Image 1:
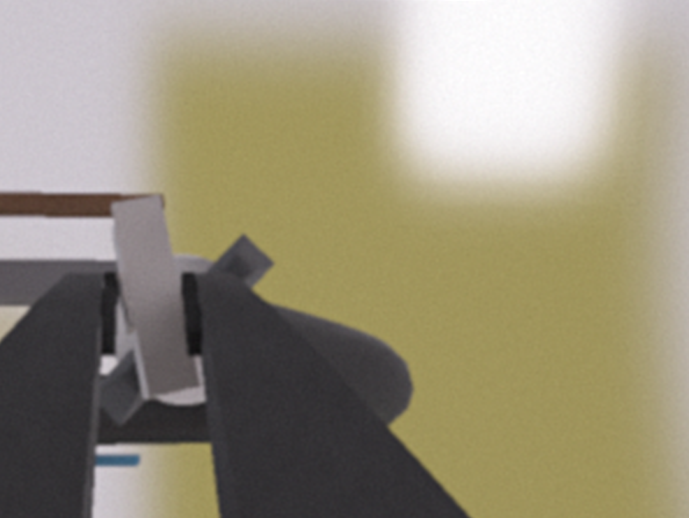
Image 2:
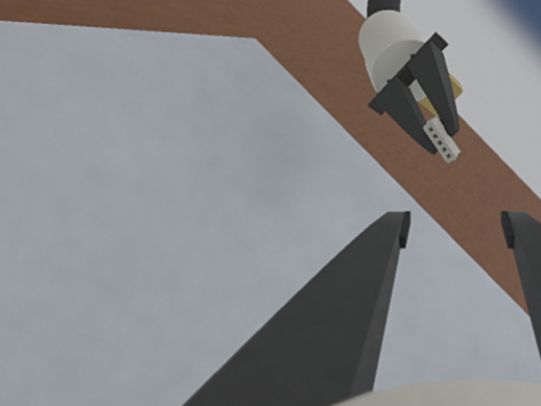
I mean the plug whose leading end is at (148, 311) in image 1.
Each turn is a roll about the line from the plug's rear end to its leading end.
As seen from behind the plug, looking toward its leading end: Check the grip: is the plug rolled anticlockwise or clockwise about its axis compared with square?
Anticlockwise
